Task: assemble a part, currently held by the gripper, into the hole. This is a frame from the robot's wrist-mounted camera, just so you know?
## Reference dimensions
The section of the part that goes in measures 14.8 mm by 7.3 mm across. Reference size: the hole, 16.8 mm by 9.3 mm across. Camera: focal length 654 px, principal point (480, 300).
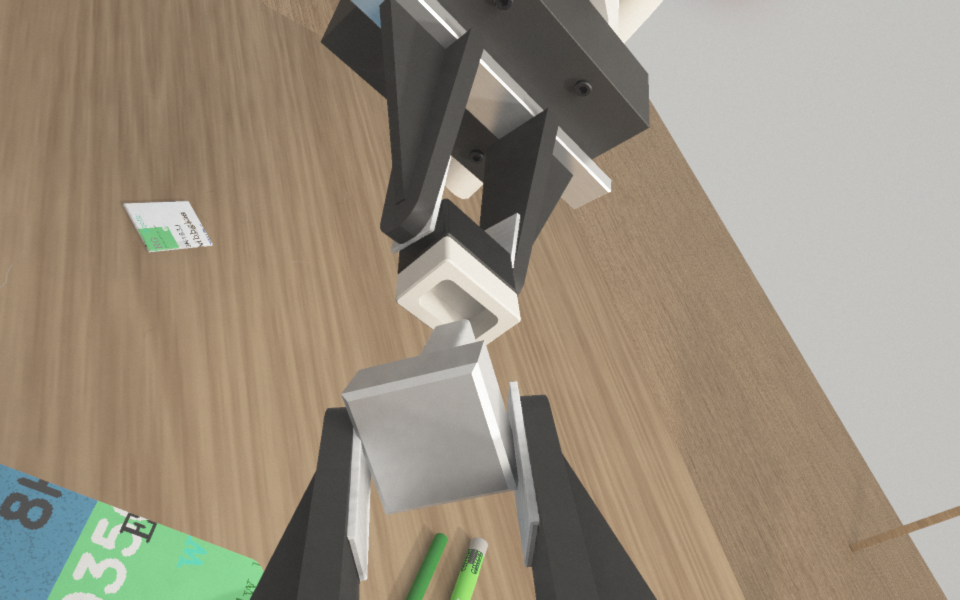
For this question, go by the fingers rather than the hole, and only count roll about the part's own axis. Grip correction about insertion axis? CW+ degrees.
+15°
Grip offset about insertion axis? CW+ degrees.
-15°
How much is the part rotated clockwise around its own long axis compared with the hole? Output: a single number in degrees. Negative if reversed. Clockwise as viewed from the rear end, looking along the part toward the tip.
25
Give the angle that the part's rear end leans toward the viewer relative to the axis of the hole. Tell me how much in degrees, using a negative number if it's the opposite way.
23
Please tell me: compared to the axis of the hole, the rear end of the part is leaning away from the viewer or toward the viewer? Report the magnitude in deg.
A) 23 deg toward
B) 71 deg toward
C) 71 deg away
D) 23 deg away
A
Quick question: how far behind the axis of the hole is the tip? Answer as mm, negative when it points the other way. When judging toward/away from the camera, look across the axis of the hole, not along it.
-0.5
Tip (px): (461, 357)
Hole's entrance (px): (459, 311)
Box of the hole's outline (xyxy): [414, 276, 502, 343]
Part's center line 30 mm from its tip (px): (433, 432)
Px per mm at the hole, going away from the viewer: 3.6
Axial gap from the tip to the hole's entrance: 14.4 mm
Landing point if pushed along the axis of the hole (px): (459, 309)
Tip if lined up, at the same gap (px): (461, 359)
